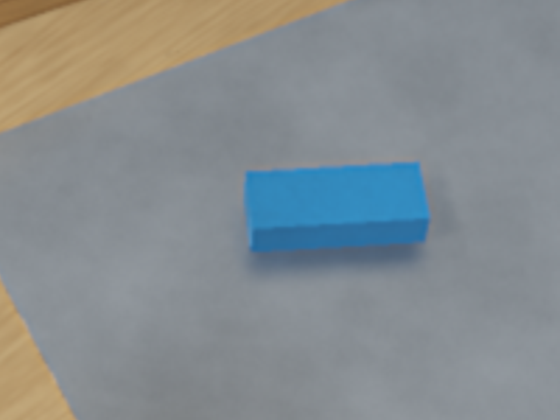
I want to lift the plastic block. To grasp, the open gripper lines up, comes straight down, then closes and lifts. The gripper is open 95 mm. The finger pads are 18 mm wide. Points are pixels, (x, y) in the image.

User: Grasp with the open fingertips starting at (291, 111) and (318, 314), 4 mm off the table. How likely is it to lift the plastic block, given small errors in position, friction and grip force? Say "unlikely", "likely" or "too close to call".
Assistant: likely
